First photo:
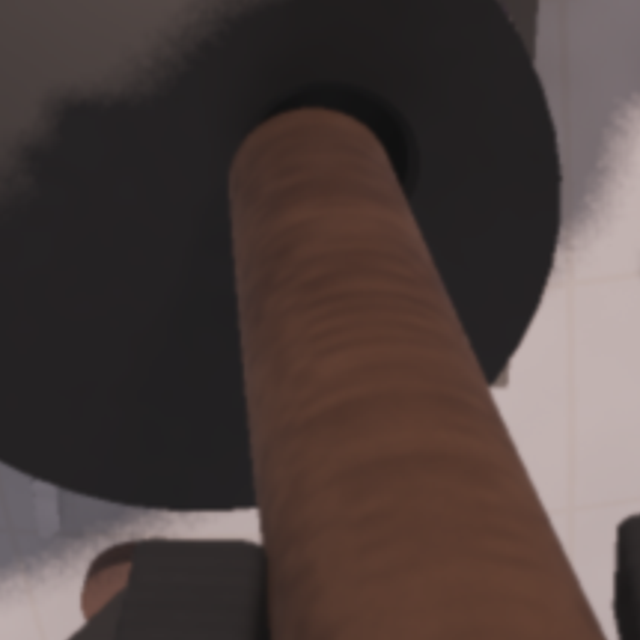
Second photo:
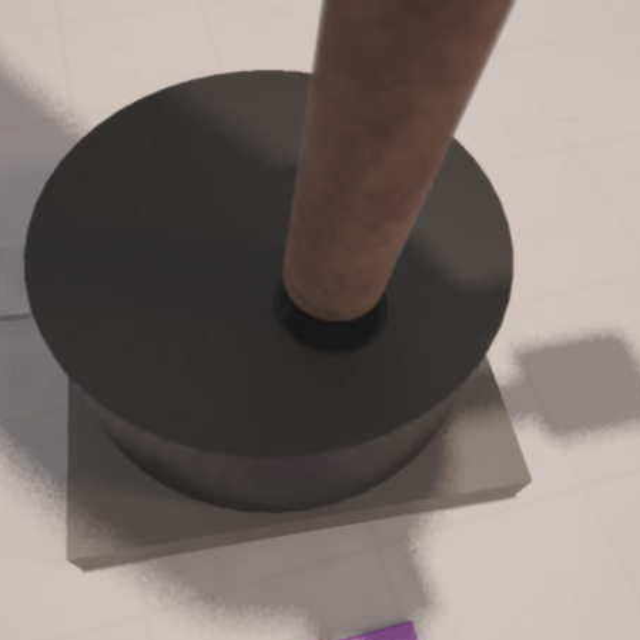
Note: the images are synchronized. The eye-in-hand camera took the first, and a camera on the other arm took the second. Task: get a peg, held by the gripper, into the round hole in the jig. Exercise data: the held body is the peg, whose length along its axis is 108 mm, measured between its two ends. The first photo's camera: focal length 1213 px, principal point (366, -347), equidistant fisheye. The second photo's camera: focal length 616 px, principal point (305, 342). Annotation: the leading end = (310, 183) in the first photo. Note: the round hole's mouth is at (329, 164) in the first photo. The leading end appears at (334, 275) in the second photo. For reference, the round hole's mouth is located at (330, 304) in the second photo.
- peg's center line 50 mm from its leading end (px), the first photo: (361, 384)
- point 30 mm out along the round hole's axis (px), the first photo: (328, 272)
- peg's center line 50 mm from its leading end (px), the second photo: (390, 82)
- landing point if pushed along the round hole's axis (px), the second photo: (331, 295)
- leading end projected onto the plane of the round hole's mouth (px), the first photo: (311, 160)
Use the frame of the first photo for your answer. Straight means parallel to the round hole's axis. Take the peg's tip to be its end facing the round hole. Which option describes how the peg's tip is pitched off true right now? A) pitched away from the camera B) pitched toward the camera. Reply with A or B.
A
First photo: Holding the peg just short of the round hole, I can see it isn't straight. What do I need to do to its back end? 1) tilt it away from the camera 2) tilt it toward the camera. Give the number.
1
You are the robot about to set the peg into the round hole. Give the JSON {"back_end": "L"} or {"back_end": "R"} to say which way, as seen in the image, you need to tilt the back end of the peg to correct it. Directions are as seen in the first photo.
{"back_end": "L"}
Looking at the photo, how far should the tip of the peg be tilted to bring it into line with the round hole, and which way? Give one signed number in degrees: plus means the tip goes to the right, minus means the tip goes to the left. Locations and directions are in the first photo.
6°
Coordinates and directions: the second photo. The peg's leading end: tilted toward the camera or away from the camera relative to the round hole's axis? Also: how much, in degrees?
away, 5 degrees
